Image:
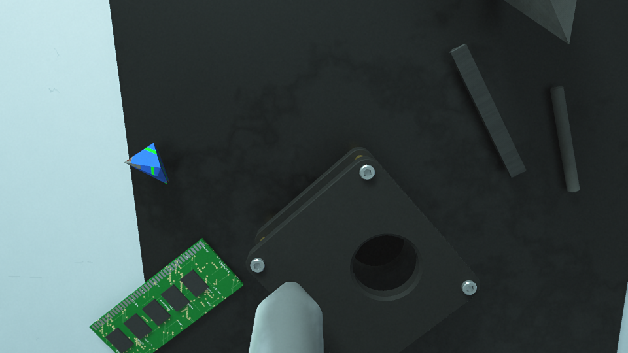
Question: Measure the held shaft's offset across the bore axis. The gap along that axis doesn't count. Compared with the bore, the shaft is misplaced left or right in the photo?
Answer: Left
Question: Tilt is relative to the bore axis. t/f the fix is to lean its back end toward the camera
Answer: true
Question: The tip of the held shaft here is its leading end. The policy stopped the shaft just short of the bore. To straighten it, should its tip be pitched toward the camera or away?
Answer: Its tip should be pitched away from the camera.
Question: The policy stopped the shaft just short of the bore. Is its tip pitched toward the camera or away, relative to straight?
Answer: Its tip is pitched toward the camera.
